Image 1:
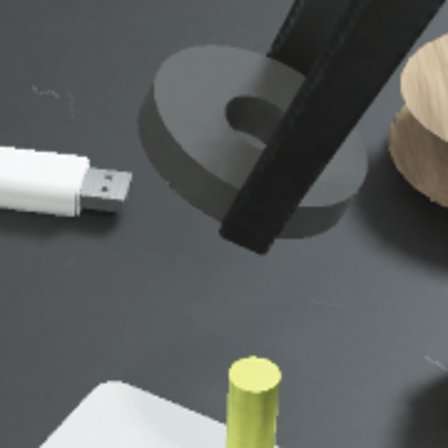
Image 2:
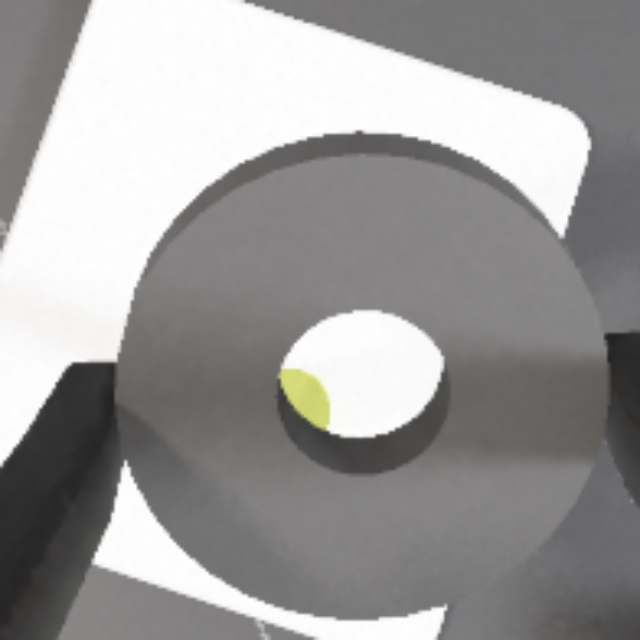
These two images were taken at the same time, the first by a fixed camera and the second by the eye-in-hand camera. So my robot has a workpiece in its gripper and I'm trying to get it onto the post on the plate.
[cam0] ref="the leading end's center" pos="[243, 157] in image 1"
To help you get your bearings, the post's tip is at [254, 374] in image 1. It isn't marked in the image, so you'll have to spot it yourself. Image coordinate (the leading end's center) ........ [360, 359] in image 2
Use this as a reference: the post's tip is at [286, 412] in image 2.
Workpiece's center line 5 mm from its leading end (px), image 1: [254, 138]
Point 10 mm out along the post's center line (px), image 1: [257, 337]
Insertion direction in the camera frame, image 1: [-0.04, 0.73, 0.68]
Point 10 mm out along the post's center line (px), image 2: [284, 414]
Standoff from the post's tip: 47.3 mm
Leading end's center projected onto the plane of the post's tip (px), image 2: [353, 361]
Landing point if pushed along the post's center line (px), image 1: [233, 345]
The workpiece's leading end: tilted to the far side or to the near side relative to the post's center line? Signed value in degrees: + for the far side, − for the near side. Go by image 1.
2
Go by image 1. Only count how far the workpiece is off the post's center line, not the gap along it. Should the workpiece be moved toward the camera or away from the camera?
toward the camera
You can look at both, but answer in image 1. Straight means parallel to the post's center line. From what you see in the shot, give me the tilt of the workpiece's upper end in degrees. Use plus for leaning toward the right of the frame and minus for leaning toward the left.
21°
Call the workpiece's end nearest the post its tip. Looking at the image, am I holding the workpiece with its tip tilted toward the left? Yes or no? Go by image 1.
Yes
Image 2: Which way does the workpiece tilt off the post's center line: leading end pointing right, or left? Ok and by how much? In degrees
Left, 1°
